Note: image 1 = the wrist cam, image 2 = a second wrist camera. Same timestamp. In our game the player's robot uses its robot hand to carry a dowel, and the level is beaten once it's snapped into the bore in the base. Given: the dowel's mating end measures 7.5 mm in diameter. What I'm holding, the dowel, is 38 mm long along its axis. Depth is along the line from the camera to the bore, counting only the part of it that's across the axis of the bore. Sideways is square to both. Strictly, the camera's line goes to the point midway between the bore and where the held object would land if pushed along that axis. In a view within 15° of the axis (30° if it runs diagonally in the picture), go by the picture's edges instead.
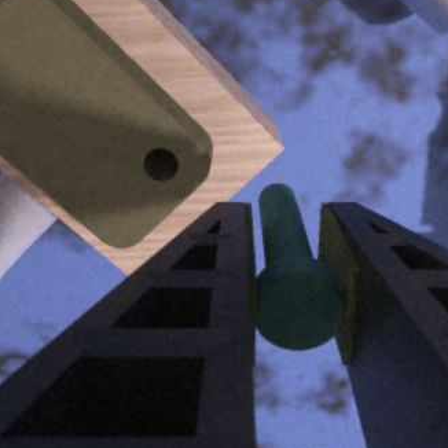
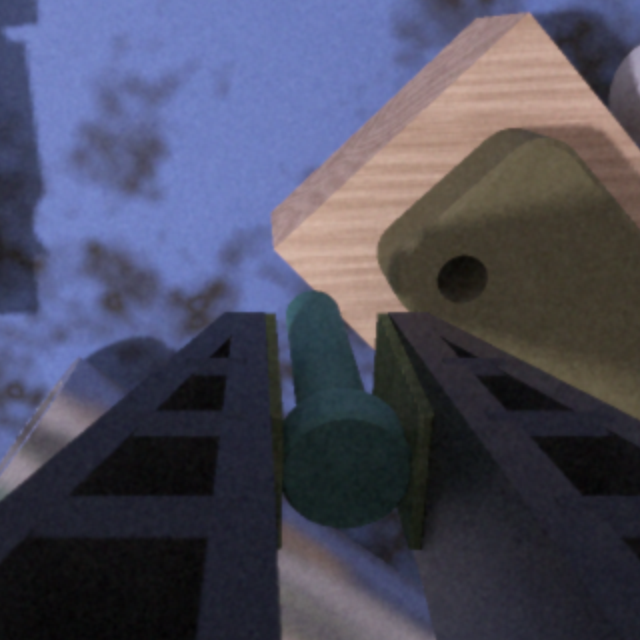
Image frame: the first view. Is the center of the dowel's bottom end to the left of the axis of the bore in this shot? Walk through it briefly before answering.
Leading end at x=277, y=200, bore at x=161, y=164
Gap along the axis ≈ 19.4 mm
Pushed straight in, it lands at x=271, y=169
Its miss has a component of 109.7 px to the right
Scale that way ≈ 4.24 px/mm
Offset = 109.7 / 4.24 = 25.9 mm
So: no
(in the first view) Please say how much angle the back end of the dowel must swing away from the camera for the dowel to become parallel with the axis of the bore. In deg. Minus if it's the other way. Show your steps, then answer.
If it were straight, the dowel would be seen about 23° from end-on
It's seen about 23° from end-on
Its back end leans 23 - 23 = 0°
So: 0
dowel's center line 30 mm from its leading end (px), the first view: x=293, y=280
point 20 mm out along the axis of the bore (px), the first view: x=146, y=196
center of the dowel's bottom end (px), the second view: x=313, y=315
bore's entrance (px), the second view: x=462, y=279
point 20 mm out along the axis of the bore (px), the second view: x=502, y=324
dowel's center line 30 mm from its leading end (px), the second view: x=336, y=427
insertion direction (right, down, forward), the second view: [0.00, -0.31, 0.95]
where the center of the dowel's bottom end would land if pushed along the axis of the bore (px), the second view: x=303, y=273
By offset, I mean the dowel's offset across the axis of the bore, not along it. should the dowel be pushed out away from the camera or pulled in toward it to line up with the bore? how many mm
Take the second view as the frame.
pushed out away from the camera, 13.9 mm
